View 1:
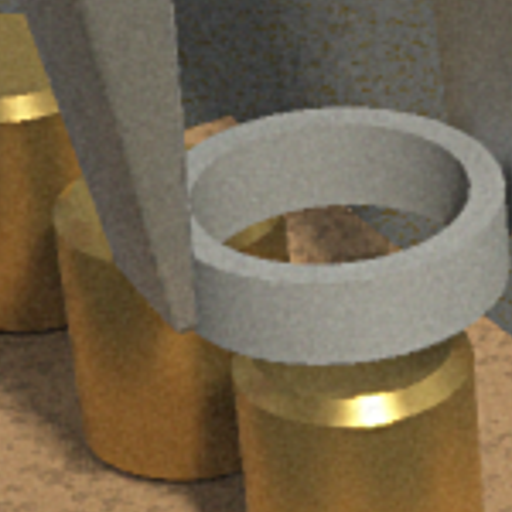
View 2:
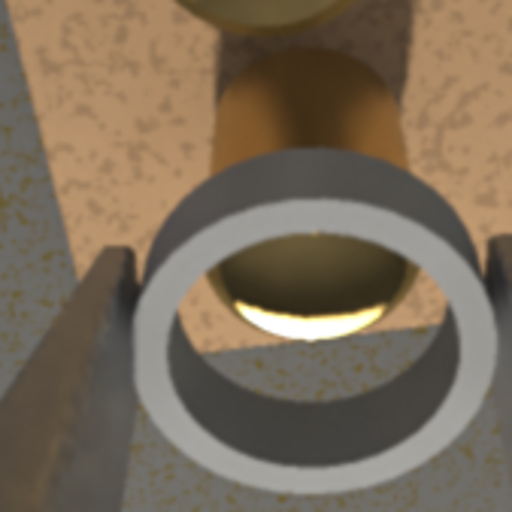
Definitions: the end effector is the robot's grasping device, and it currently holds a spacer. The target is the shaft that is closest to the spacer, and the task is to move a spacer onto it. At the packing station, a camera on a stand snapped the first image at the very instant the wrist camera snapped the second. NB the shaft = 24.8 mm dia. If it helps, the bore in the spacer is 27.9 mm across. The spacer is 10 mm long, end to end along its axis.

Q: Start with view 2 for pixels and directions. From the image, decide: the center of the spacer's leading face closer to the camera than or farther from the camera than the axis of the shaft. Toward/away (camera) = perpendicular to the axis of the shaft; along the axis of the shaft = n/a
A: Closer
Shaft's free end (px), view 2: x=313, y=260
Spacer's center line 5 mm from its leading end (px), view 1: x=335, y=232
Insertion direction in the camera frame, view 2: [-0.05, -0.44, 0.90]
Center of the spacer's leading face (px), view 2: x=312, y=295
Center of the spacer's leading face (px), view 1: x=339, y=274
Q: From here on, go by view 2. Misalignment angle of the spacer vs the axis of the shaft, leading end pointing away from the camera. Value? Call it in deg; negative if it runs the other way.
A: 0
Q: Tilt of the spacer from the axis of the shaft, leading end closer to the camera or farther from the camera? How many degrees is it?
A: 0 deg
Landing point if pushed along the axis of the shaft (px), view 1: x=344, y=339
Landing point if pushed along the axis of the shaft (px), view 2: x=310, y=251
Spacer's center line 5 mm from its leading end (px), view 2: x=313, y=325
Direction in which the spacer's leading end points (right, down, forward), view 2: [-0.04, -0.44, 0.90]
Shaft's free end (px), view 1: x=352, y=343
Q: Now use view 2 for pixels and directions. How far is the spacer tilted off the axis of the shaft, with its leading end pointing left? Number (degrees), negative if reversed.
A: -1
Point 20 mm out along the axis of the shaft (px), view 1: x=337, y=177
